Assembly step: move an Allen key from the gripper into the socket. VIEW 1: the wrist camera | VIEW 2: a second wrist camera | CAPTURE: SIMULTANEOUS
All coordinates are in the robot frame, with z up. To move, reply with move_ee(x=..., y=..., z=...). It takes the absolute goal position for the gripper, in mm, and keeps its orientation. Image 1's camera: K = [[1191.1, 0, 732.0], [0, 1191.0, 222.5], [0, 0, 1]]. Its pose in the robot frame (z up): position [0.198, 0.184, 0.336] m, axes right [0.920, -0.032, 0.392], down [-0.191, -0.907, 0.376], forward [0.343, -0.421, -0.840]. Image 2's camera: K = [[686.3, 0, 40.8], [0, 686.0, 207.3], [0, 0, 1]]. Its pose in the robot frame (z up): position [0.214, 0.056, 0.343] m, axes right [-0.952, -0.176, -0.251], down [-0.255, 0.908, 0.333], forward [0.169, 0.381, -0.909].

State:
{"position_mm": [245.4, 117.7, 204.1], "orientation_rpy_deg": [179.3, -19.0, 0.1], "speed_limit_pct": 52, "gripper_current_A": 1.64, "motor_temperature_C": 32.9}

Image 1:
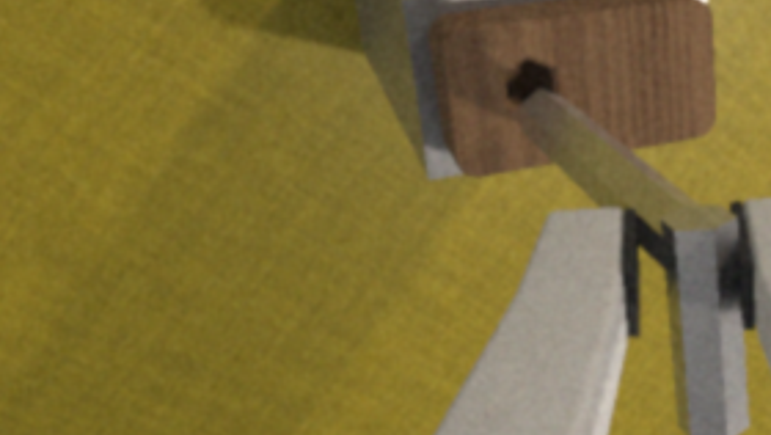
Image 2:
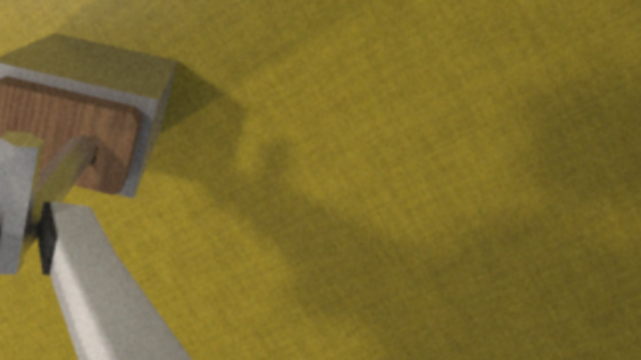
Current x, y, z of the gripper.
[245.4, 117.7, 204.1]
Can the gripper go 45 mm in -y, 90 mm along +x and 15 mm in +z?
move_ee(x=335.4, y=72.7, z=219.1)
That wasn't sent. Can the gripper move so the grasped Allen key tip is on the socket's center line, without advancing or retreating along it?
move_ee(x=245.3, y=120.8, z=204.1)
